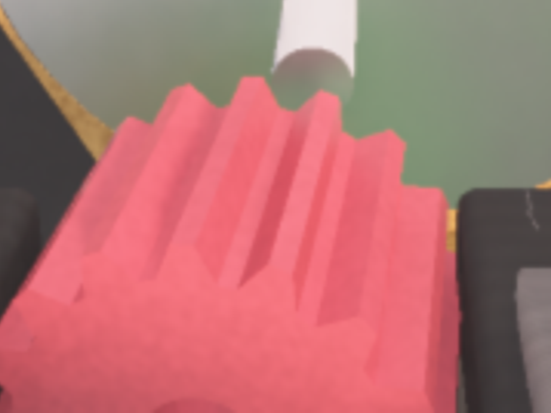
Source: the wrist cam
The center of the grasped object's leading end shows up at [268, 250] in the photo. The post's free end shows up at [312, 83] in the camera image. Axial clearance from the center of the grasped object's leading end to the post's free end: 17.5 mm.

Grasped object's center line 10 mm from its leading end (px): [225, 391]
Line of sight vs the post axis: 37°
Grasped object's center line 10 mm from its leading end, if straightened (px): [249, 394]
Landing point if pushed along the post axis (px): [289, 83]
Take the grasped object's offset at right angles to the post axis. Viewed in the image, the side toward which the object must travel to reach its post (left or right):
Right
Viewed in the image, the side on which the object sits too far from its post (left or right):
Left
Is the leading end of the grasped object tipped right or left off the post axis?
Right
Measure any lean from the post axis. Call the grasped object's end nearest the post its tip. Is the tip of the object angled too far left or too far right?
Too far right
